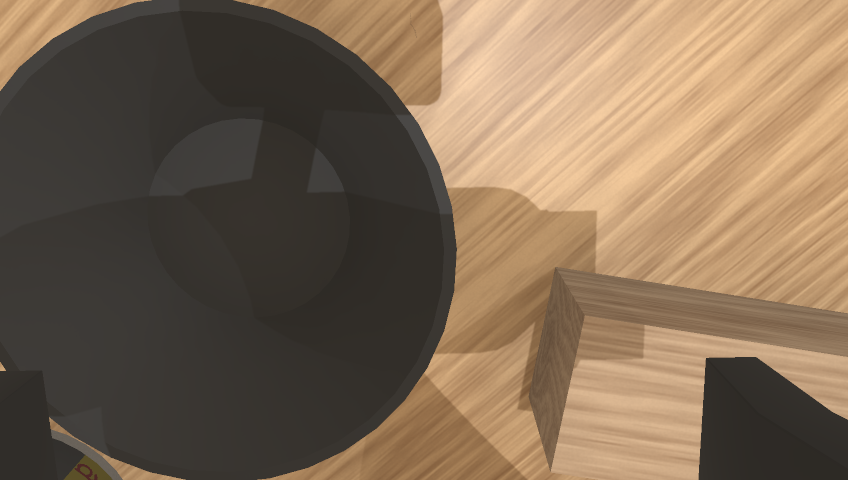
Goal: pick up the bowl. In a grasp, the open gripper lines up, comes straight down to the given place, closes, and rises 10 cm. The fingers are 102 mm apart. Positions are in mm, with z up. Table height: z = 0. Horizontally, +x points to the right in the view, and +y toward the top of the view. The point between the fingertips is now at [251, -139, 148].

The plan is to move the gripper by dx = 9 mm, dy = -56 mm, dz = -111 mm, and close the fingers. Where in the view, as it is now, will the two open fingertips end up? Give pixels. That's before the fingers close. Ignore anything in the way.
[269, 436] and [595, 430]

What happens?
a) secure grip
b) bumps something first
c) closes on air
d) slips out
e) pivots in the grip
b

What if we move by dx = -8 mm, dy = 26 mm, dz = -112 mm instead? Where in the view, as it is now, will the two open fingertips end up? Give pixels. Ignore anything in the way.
[198, 175] and [549, 167]
